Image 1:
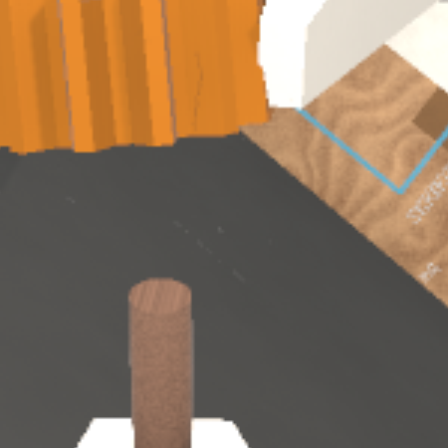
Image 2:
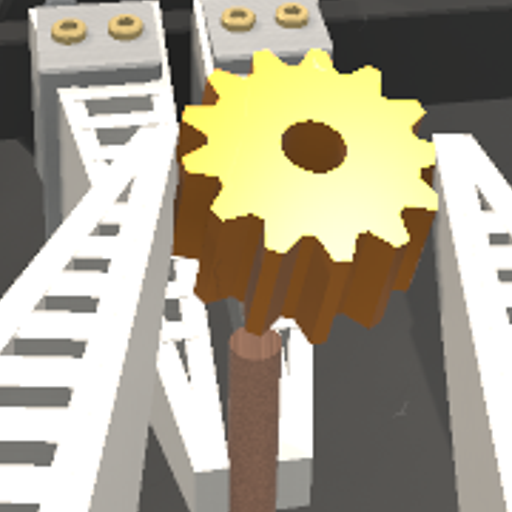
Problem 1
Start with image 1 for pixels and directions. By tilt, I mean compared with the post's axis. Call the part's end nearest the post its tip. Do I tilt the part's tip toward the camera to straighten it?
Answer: No.

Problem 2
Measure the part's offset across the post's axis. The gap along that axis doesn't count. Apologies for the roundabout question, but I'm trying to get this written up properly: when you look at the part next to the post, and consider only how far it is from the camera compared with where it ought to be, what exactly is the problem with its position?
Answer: It's too far from the camera

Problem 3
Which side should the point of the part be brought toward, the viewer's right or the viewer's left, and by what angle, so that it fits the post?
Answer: The viewer's left, 4°

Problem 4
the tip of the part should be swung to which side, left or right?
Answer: left

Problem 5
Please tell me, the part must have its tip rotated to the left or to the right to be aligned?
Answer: To the left.

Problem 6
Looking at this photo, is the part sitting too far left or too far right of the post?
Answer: It's sitting too far left.
